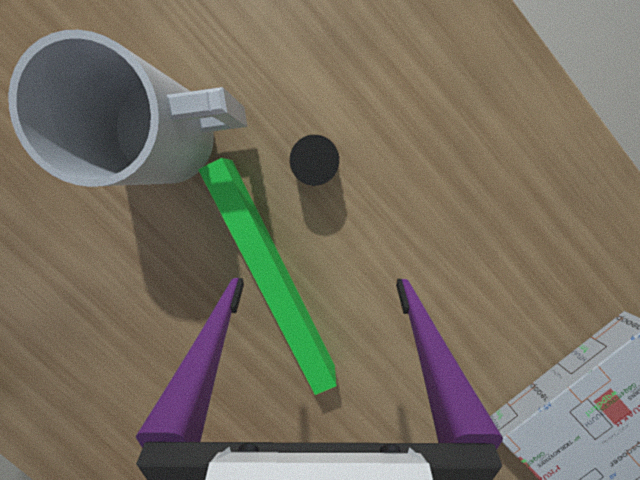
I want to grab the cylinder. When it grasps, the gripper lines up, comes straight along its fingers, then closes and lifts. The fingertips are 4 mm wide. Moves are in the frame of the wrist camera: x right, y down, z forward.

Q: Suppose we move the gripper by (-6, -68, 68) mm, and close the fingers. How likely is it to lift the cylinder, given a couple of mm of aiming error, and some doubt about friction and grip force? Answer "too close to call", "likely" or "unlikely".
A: likely

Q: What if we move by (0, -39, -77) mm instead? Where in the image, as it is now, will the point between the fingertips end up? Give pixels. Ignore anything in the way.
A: (320, 142)

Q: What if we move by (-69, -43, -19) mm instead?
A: (139, 174)
